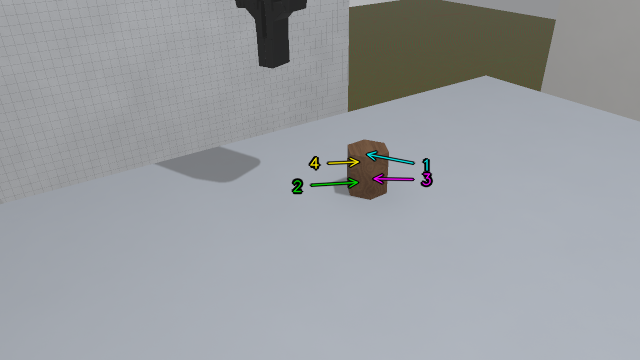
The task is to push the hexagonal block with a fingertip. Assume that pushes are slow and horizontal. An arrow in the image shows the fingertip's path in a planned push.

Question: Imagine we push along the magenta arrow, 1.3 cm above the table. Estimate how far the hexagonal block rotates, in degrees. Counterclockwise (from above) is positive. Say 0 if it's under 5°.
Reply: -37
